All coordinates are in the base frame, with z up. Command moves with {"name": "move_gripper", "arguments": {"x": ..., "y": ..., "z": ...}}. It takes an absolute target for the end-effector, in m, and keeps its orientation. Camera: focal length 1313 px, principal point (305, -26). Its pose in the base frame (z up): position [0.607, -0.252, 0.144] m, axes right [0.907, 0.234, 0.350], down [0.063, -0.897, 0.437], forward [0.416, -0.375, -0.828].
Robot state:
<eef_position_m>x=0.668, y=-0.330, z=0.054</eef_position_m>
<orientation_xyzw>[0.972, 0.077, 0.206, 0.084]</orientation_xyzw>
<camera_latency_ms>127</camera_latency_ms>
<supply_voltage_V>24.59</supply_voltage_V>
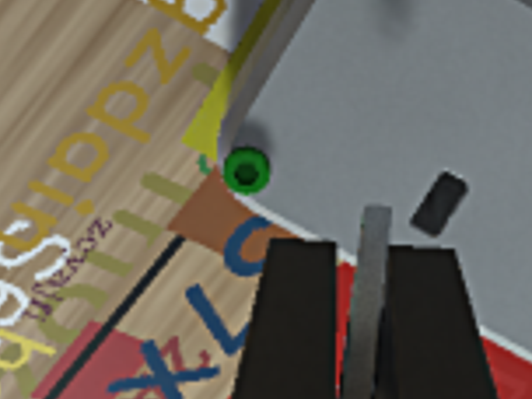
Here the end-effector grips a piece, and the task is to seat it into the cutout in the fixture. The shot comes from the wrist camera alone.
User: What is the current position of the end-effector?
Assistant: x=0.668, y=-0.330, z=0.054
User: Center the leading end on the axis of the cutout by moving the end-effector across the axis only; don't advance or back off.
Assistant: {"name": "move_gripper", "arguments": {"x": 0.676, "y": -0.329, "z": 0.057}}
